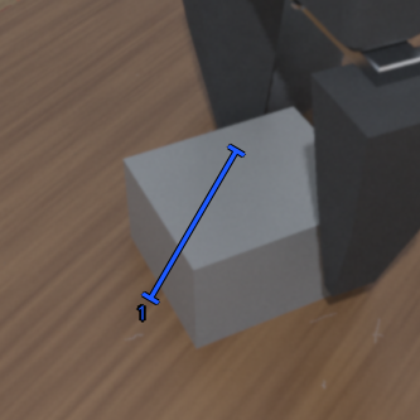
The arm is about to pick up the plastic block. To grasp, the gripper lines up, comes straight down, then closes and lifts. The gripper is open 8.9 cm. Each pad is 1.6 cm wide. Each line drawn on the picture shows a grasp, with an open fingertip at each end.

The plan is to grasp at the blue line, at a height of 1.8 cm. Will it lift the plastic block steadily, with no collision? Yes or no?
No
